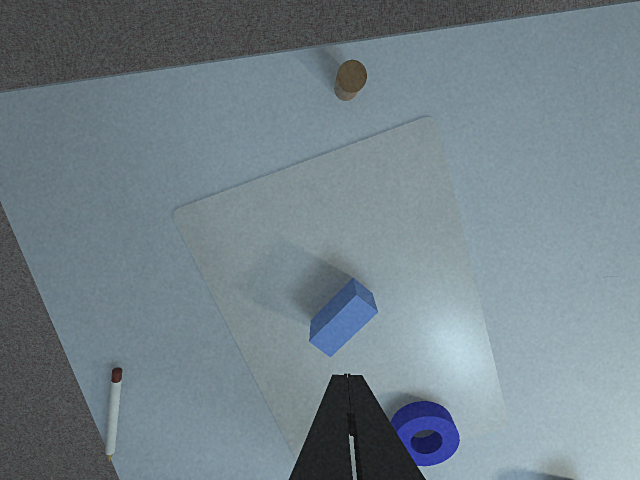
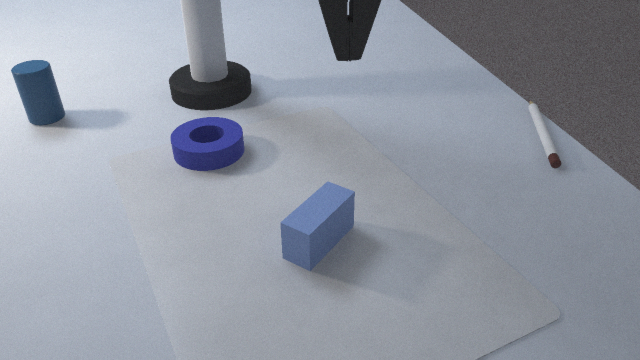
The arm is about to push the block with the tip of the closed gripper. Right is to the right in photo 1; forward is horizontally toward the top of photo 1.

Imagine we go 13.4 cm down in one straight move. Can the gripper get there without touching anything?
Yes
